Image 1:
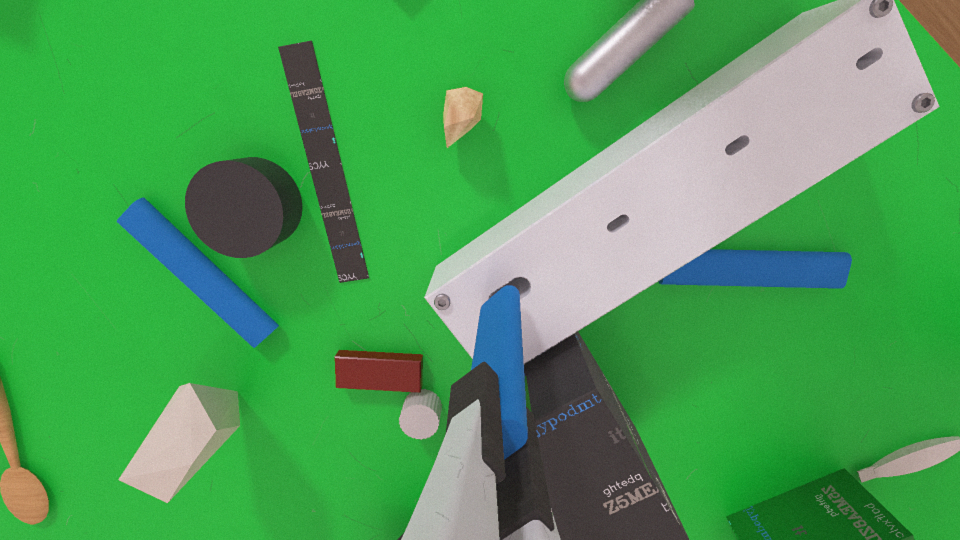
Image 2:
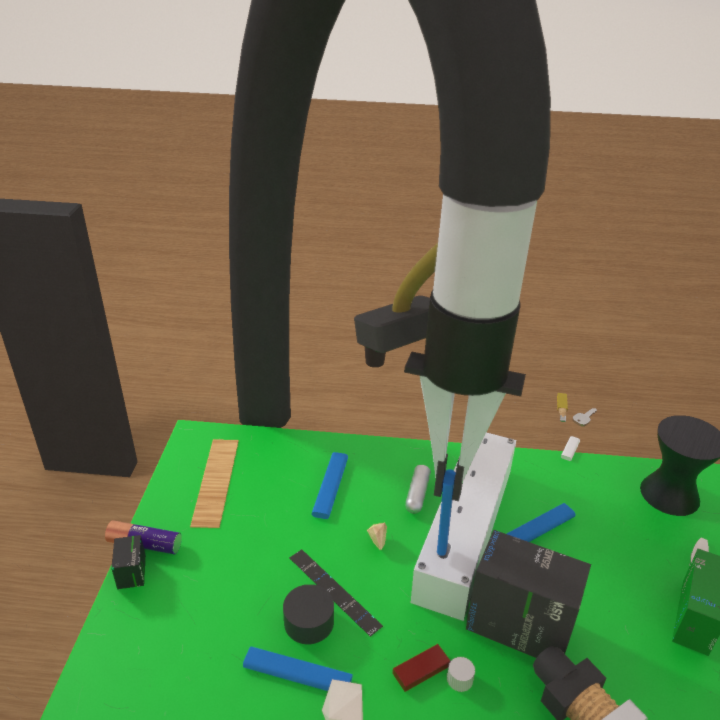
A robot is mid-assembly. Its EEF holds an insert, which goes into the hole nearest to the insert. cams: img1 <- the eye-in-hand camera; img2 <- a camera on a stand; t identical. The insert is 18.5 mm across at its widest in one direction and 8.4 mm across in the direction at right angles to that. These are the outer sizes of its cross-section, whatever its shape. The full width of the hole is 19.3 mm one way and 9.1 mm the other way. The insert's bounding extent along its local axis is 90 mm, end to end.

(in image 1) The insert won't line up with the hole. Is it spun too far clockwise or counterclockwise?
It's spun 7° too far counterclockwise.
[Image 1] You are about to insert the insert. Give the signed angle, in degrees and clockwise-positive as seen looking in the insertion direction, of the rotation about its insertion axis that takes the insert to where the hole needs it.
+7°
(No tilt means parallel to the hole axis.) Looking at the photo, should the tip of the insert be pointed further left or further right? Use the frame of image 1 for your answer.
It should be pointed further left.
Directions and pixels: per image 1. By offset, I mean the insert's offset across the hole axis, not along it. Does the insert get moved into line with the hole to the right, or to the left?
right
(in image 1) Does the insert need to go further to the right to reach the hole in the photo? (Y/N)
Y
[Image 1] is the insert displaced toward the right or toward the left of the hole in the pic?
toward the left
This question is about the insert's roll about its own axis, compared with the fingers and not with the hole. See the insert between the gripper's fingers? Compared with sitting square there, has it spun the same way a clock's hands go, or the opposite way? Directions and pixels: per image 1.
It has spun the opposite way to a clock's hands, by 3°.
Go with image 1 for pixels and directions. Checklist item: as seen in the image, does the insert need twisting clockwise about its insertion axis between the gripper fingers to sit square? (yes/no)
Yes
